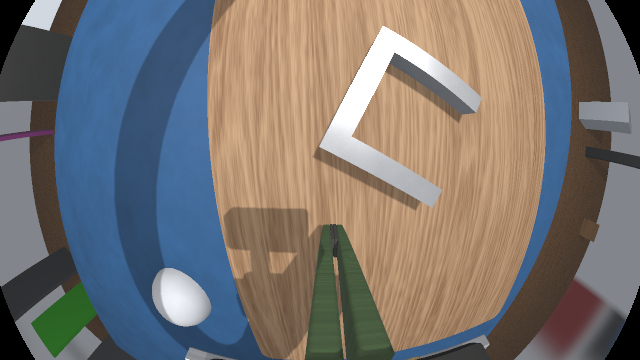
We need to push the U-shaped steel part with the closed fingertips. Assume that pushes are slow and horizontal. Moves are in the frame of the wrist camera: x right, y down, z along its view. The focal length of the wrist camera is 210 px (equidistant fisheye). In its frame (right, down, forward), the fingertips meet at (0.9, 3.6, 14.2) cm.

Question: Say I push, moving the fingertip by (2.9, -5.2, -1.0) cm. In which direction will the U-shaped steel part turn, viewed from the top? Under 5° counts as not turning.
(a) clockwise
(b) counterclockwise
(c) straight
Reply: c

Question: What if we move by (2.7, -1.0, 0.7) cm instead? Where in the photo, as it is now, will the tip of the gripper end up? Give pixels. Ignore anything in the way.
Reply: (368, 216)

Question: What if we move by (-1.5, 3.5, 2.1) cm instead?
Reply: (312, 266)

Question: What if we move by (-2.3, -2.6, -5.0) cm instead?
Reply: (287, 203)
